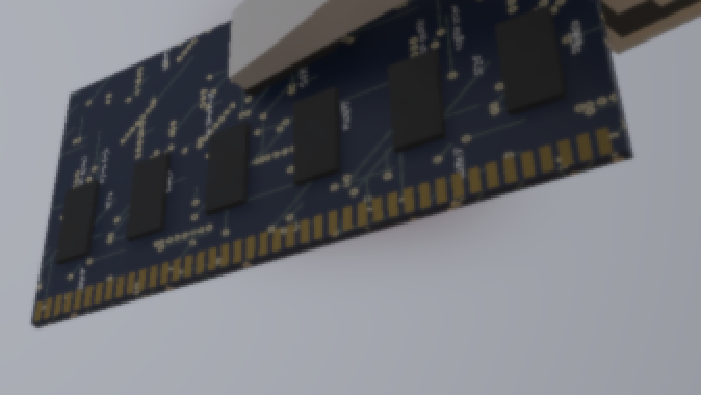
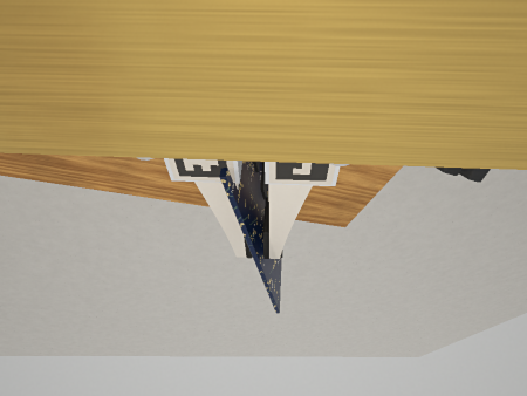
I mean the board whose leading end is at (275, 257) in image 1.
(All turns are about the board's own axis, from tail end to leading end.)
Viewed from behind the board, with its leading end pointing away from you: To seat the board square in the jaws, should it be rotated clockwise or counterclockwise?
clockwise
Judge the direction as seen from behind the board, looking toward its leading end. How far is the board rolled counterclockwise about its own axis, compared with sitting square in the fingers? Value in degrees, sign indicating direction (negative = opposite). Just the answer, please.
+9
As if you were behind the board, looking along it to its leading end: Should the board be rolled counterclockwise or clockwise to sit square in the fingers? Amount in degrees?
9° clockwise
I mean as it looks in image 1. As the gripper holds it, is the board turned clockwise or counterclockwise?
clockwise
